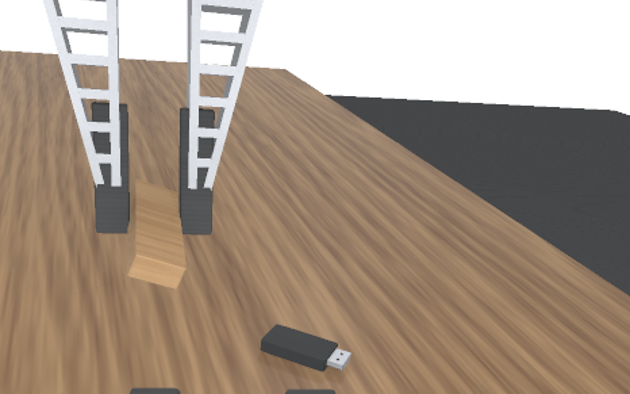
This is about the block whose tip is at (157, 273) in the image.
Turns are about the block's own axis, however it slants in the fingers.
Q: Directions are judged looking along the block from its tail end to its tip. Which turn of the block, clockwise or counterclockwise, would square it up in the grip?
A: clockwise
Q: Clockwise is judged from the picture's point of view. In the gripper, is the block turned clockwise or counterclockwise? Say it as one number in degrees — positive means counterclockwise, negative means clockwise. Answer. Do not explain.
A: -19
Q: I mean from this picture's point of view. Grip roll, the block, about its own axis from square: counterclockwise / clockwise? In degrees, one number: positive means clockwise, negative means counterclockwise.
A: 19
